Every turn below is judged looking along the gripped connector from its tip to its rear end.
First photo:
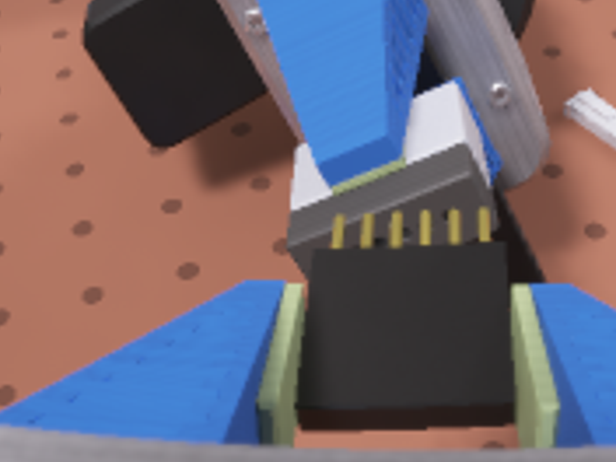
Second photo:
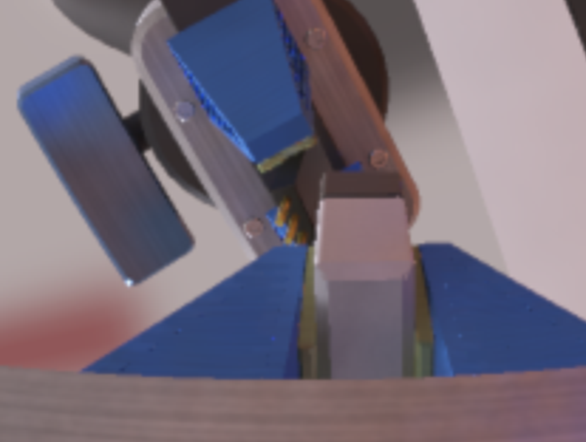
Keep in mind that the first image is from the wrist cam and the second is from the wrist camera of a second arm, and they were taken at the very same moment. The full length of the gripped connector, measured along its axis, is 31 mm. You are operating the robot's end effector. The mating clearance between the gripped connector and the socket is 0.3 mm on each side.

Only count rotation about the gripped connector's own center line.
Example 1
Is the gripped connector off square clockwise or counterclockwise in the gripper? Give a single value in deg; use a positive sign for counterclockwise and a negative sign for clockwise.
-5.4
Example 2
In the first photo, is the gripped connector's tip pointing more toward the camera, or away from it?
Away
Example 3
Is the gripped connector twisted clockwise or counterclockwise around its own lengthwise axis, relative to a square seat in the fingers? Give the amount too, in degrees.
5.4 degrees clockwise
